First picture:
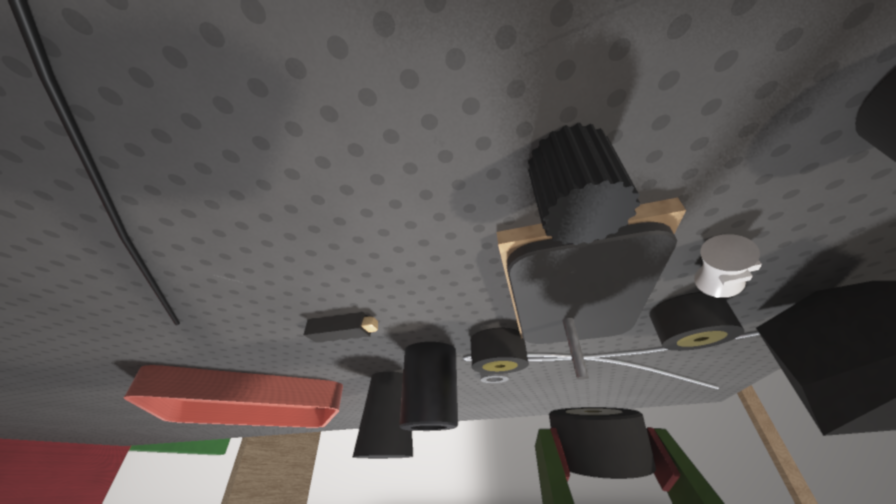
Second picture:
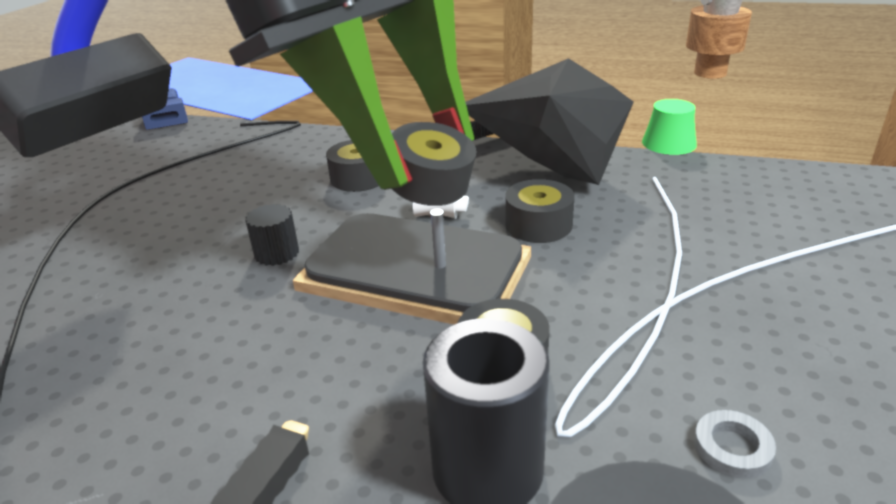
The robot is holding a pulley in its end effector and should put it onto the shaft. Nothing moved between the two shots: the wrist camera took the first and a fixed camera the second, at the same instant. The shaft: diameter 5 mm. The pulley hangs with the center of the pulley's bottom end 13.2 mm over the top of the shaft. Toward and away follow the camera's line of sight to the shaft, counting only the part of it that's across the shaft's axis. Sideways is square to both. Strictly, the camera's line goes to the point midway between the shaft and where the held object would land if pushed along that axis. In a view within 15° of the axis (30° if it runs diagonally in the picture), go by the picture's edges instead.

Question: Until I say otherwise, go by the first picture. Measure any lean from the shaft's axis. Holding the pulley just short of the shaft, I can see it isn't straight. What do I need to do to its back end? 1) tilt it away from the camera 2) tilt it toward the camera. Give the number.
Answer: 2
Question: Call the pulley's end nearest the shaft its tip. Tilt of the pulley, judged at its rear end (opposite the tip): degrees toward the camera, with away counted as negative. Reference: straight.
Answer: -14°
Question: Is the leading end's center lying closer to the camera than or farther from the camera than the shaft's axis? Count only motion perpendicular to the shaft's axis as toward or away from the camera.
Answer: closer
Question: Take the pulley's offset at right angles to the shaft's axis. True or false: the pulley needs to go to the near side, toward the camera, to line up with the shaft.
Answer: False
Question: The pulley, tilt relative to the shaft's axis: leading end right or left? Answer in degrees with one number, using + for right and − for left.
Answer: 4
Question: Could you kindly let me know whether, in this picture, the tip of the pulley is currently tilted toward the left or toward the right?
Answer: The tip is tilted toward the right.
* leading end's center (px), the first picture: (592, 411)
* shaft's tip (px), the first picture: (582, 378)
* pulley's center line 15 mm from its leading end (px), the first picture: (601, 456)
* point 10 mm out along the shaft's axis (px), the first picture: (589, 404)
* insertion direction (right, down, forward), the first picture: [-0.02, -0.81, 0.58]
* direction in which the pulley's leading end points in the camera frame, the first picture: [-0.04, -0.93, 0.36]
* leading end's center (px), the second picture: (426, 181)
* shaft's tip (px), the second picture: (436, 212)
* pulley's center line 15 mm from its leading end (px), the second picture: (432, 149)
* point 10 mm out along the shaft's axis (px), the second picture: (435, 190)
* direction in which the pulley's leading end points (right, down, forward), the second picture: [-0.18, 0.75, 0.64]
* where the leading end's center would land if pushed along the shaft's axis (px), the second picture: (428, 210)
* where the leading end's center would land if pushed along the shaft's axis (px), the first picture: (583, 375)
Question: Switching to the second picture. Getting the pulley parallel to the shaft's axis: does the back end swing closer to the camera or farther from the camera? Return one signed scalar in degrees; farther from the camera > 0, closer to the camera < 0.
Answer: 8
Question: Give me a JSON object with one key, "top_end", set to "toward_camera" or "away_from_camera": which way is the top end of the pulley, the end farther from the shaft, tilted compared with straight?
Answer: {"top_end": "toward_camera"}
